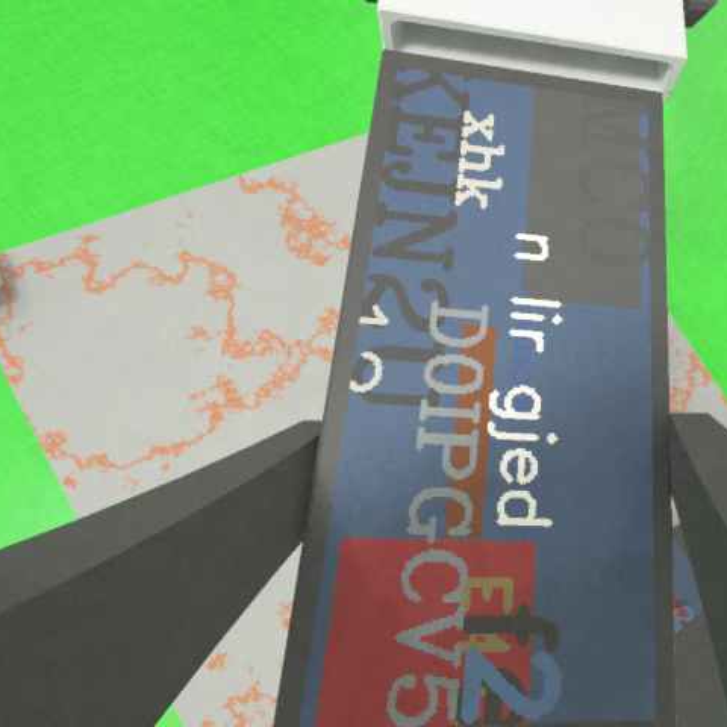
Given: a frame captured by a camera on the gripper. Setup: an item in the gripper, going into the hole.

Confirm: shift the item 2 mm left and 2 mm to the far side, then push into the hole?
Not yet. That move goes the wrong way. Tilt the item's back end 2.3° right, pivoting on its tip. Shift the item 2 mm right and 2 mm to the far side. Then guide it straight in.

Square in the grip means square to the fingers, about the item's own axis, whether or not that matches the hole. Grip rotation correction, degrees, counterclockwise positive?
+11.8°

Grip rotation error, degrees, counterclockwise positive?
-11.8°
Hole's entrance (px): [536, 60]
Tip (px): [527, 80]
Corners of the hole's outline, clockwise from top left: [394, 23], [670, 66], [658, 92], [398, 54]
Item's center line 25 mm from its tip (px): [520, 182]
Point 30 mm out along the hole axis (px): [535, 180]
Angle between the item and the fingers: 59.6°
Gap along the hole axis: 7 mm
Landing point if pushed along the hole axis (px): [527, 53]
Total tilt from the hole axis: 2.4°
